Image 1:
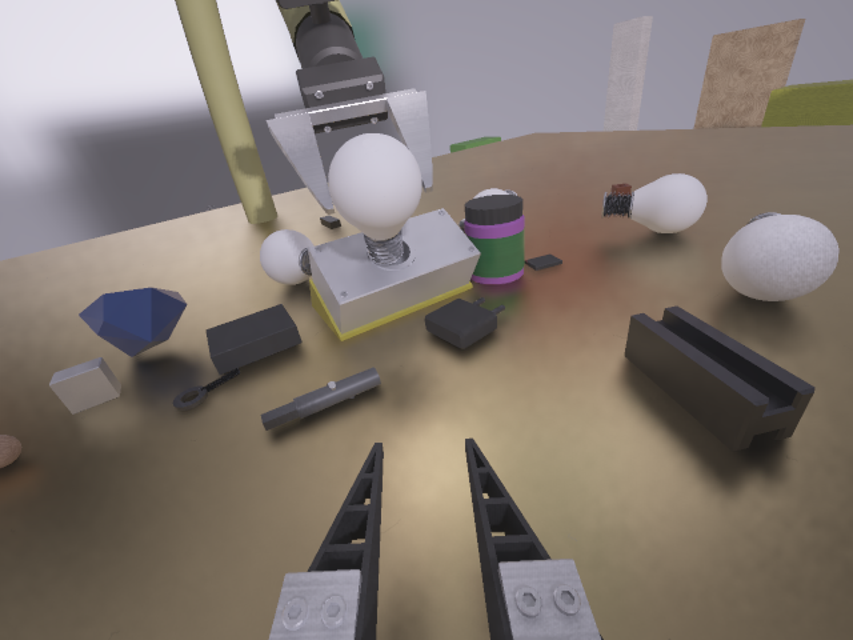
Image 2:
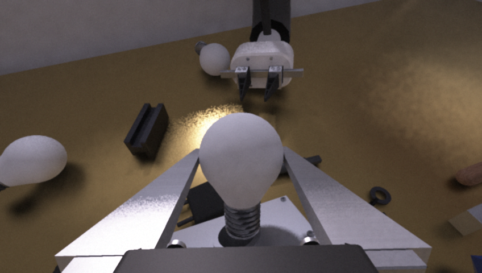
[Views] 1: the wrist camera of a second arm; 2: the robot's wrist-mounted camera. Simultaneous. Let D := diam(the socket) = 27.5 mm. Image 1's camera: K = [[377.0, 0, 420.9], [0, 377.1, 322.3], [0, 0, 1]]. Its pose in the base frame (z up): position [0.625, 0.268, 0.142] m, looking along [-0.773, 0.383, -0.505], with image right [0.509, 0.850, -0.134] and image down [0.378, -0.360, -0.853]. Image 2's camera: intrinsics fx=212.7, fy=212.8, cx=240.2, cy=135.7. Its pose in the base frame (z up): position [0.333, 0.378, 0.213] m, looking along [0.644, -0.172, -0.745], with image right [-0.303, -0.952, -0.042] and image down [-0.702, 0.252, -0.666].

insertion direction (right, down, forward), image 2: [0.19, 0.93, 0.31]
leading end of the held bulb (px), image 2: x=242, y=227
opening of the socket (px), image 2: x=236, y=233
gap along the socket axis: 2 mm
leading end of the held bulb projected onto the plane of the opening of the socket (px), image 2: x=243, y=229
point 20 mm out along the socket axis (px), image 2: x=230, y=210
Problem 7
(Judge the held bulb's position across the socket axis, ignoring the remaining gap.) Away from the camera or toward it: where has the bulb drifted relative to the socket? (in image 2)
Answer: Away from it
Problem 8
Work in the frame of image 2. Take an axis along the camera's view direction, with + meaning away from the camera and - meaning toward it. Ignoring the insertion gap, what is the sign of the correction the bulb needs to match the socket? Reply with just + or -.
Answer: -
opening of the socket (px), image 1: x=391, y=250
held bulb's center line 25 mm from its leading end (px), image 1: x=381, y=226
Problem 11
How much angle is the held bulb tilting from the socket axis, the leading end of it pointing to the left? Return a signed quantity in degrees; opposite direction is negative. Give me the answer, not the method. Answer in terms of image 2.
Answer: 9.6
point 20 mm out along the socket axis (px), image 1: x=393, y=229
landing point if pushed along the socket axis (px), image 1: x=385, y=253
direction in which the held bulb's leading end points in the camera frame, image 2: [0.02, 0.95, 0.32]
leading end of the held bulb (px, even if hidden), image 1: x=385, y=251
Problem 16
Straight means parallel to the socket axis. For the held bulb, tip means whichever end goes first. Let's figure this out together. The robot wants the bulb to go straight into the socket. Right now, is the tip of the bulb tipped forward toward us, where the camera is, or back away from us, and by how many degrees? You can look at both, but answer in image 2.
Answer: Back away from us, 1.8 degrees.
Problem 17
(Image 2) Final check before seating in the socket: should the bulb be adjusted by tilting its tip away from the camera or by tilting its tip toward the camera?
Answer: It should be adjusted by tilting its tip 1.8° toward the camera.
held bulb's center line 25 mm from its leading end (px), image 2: x=242, y=198
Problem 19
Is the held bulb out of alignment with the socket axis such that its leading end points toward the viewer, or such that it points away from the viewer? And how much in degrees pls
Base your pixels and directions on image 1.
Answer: 3.1° away
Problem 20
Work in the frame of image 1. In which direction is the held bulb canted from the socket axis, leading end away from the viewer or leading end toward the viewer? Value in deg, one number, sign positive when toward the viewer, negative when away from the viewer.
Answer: -3.1
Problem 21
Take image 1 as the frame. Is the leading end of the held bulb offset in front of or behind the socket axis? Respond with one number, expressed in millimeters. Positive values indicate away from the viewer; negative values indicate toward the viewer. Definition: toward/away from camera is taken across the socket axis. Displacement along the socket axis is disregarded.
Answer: -4
